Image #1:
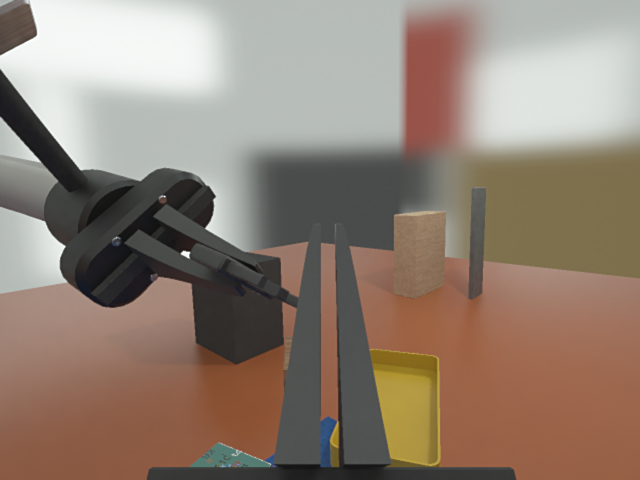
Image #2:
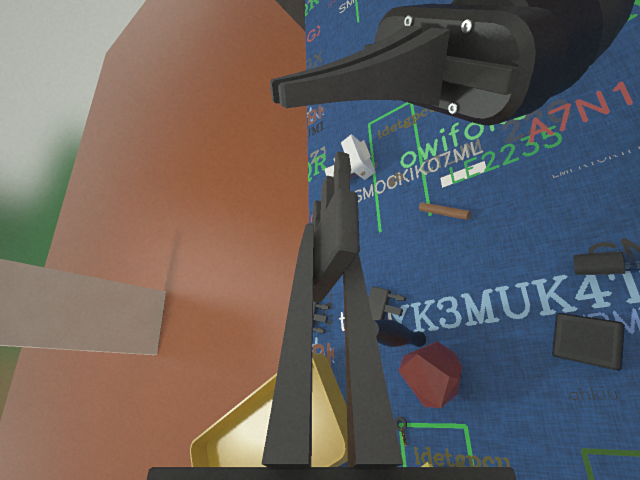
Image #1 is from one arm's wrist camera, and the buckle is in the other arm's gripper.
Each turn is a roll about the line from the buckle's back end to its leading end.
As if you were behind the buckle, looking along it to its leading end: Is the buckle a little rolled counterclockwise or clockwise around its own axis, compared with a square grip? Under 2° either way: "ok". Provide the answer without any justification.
Clockwise
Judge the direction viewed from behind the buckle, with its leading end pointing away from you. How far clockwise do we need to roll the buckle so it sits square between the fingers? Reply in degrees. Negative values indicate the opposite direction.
-17
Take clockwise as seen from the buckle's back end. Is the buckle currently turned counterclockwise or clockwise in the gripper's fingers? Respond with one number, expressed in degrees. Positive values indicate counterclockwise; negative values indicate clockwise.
-17
